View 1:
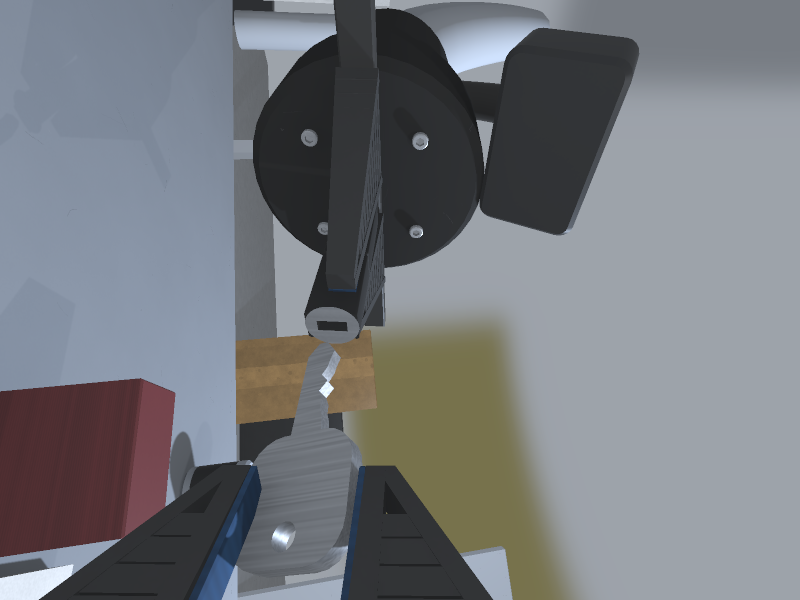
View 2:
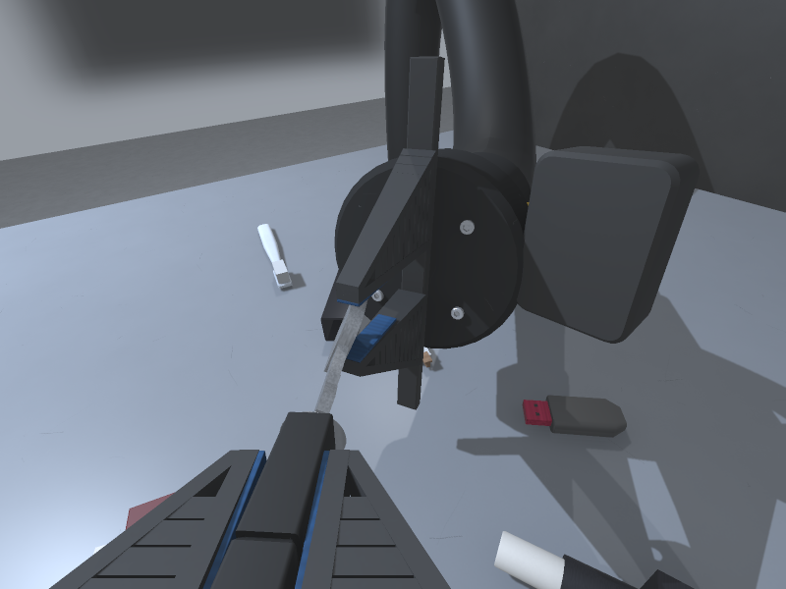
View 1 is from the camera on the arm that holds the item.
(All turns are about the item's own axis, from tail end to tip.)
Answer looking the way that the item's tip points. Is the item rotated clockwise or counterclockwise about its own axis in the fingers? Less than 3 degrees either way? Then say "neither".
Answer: counterclockwise
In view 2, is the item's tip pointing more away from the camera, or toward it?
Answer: toward
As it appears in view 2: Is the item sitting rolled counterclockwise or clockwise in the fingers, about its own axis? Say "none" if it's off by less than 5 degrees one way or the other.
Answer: clockwise
